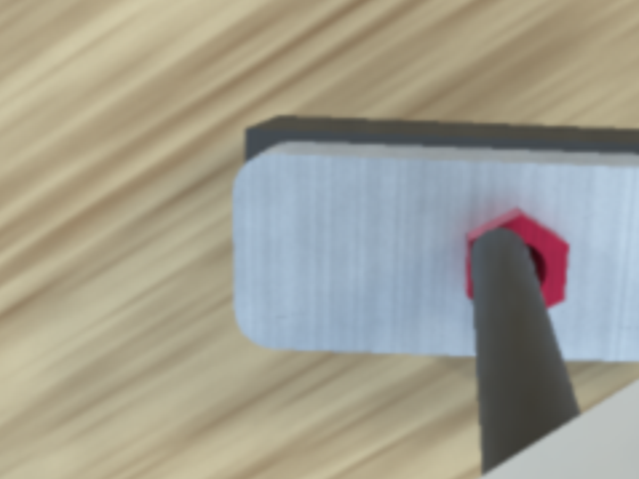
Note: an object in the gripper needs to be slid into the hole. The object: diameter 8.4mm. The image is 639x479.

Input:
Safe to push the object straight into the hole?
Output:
Not yet. Tilt the object's back end 2° to the right, pivoting on its leading end. Shift the object 3.2 mm to the right and 3.1 mm toward the bottom of the picture. Then slide it straight in.
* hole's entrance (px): [517, 271]
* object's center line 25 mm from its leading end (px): [507, 300]
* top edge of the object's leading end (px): [500, 227]
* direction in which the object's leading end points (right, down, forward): [0.04, -0.32, 0.95]
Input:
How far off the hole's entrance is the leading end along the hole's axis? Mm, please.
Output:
Hard to tell when looking along the axis: probably 0 to 15 mm. A look from the side would help.
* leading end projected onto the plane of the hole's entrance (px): [496, 250]
